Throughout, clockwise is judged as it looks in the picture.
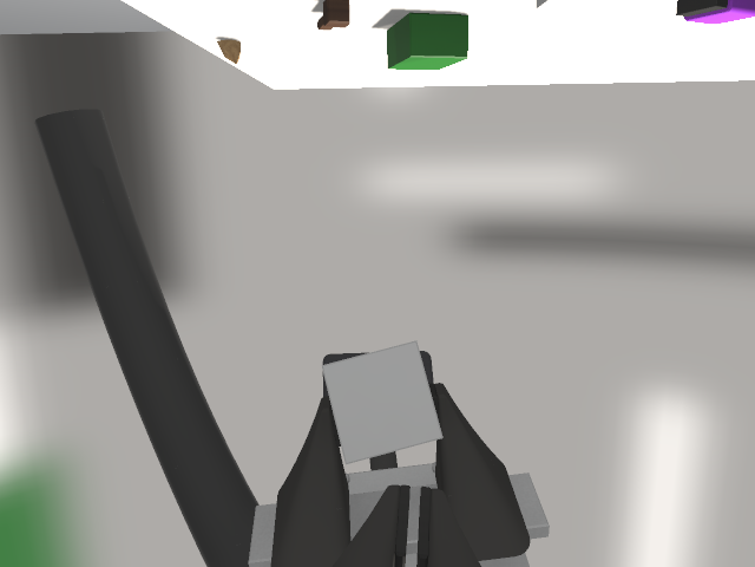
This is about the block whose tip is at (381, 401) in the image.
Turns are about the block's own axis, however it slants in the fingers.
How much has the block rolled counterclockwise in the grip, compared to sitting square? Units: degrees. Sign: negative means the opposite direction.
8
